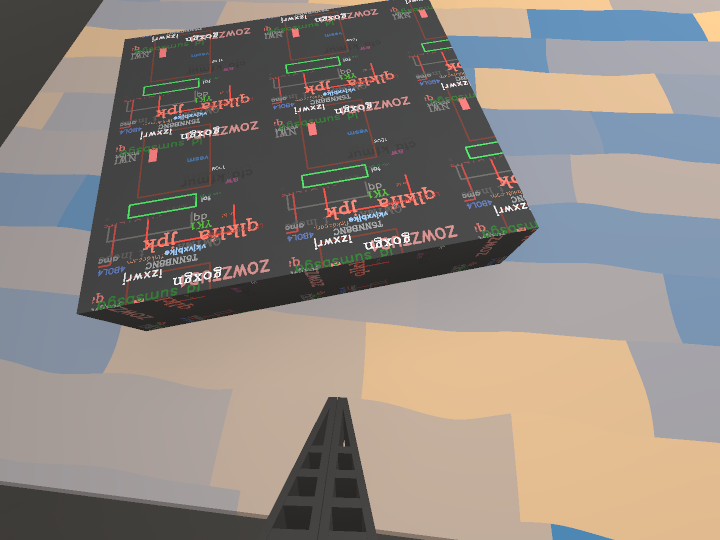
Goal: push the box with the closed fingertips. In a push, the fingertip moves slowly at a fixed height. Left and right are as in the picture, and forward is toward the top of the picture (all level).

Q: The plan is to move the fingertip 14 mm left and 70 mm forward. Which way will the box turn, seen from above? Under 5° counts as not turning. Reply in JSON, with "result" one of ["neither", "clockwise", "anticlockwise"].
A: {"result": "neither"}

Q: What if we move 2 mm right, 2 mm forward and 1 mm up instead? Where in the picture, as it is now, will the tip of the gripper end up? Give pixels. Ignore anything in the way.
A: (344, 407)

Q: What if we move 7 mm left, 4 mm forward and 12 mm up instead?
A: (310, 400)

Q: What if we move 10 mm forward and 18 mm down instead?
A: (343, 380)
